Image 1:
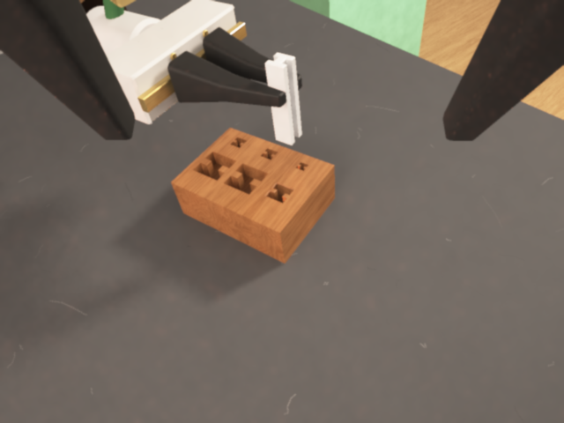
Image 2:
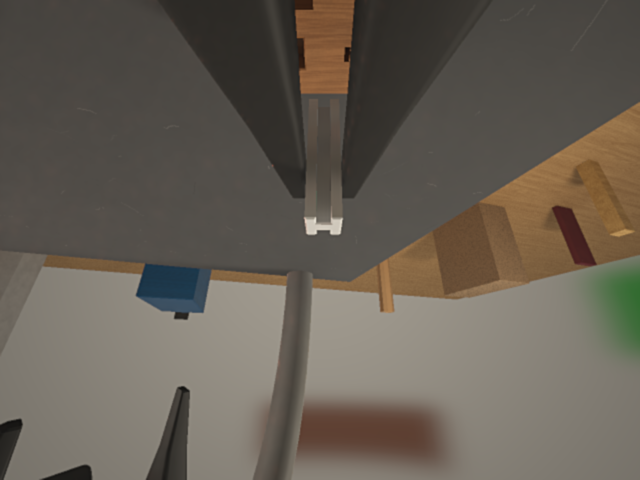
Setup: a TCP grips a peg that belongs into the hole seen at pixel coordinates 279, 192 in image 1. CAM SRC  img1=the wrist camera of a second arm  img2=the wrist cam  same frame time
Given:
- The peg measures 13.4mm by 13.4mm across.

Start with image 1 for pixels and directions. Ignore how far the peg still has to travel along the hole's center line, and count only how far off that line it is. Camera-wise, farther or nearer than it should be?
Farther

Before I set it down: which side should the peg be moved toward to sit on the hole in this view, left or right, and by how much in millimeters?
Left, 12.3 millimeters
